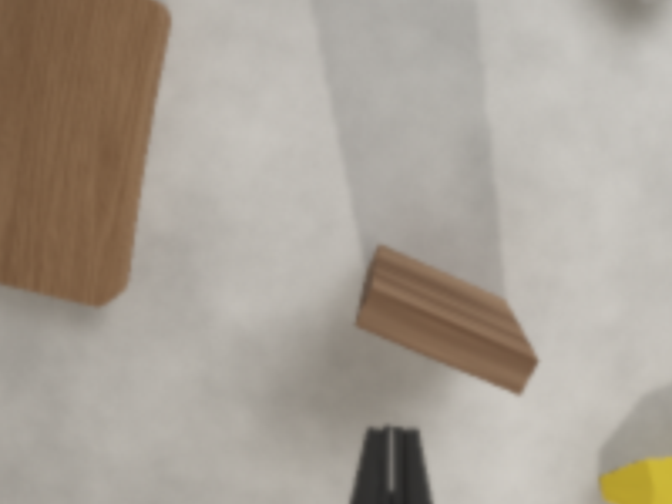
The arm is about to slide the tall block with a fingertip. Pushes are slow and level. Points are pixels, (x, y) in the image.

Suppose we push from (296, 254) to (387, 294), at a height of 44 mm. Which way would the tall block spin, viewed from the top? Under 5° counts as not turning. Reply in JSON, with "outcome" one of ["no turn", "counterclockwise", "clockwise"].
{"outcome": "no turn"}
